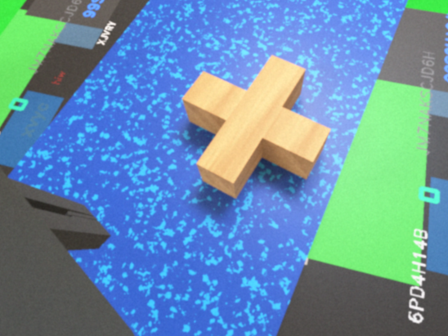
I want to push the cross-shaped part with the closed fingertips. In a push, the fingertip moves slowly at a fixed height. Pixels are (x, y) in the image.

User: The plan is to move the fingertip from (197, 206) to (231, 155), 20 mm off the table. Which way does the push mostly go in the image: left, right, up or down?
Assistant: up

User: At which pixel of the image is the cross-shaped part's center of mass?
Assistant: (254, 124)

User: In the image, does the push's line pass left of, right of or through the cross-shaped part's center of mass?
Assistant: Through it

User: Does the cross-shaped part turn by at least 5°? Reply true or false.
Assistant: false
